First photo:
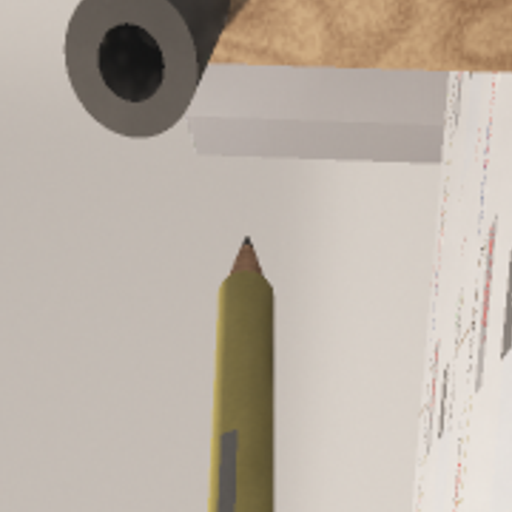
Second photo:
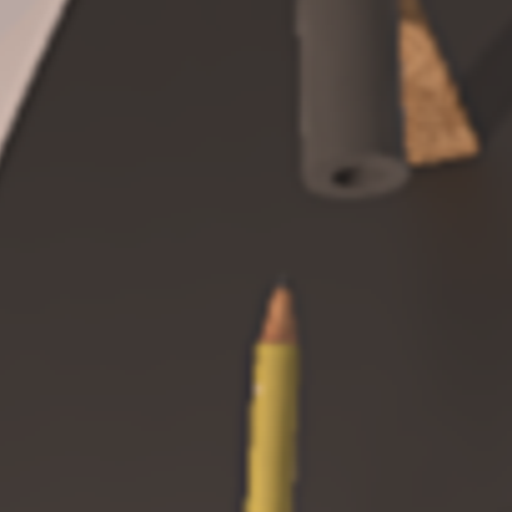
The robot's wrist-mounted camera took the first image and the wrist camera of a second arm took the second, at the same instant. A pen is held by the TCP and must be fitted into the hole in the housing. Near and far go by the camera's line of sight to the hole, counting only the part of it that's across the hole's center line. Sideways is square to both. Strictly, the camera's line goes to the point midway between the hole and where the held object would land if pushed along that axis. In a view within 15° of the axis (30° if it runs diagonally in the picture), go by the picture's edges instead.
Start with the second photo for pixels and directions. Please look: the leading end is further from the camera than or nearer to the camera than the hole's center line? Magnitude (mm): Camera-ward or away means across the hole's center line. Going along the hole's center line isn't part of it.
23 mm further
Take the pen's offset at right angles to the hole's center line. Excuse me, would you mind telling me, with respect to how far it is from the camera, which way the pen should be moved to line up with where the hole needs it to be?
Nearer the camera
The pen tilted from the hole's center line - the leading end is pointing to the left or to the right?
right
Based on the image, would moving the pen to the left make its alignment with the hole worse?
Yes
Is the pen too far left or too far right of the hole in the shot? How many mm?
Left, 15 mm
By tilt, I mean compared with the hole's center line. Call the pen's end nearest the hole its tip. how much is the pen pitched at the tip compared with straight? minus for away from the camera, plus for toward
+7°
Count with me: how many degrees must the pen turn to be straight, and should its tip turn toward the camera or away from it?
7 degrees, away from the camera.
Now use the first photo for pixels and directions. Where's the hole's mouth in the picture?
(131, 63)
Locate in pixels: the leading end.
(247, 238)
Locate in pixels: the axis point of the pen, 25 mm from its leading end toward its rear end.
(244, 341)
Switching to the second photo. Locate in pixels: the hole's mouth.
(356, 176)
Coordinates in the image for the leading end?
(284, 273)
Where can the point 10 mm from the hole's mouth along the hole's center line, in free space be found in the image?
(359, 227)
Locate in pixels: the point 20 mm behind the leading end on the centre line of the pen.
(277, 375)
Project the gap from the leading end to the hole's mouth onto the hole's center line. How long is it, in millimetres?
10 mm
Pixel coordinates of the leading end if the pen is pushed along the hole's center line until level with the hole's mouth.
(282, 226)
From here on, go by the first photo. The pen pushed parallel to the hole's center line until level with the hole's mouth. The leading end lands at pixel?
(253, 213)
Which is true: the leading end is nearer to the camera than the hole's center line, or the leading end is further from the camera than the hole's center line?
further
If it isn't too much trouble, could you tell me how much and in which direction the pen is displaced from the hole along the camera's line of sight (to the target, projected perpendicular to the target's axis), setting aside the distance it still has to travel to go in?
10 mm away from the camera
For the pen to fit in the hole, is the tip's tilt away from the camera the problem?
No
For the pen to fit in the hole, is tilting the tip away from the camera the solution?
Yes
